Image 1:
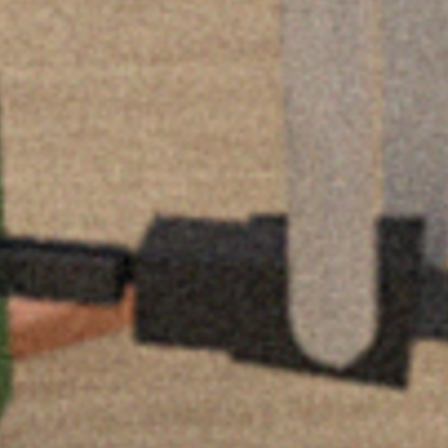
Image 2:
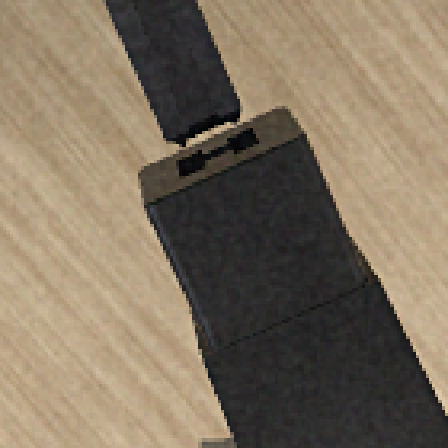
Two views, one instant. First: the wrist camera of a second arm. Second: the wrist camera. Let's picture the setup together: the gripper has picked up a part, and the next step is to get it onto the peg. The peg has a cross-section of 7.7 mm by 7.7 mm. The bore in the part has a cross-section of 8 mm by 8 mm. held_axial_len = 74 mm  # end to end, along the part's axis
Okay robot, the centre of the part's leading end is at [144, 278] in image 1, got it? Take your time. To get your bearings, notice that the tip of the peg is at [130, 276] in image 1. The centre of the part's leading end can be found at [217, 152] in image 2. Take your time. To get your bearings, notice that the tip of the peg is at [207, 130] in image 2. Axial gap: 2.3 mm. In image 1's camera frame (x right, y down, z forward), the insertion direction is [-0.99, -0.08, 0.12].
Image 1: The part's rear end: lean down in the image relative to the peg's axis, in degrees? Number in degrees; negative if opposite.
0
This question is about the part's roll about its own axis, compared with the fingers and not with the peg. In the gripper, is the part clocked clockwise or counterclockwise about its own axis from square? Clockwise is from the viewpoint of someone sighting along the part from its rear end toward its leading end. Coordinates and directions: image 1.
Clockwise
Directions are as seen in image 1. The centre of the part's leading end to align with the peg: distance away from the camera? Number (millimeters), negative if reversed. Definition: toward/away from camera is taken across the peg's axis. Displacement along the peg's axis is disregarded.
0
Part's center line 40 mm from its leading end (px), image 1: [395, 299]
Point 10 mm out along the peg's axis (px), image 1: [192, 282]
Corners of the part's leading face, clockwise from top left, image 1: [155, 210], [156, 300], [133, 347], [131, 254]
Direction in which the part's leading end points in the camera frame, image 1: [-0.99, -0.08, 0.11]
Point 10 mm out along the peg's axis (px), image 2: [248, 225]
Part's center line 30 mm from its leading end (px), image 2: [336, 421]
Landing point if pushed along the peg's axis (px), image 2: [207, 130]
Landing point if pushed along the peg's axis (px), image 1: [130, 277]
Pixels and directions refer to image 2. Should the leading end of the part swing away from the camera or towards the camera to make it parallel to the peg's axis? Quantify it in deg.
0°
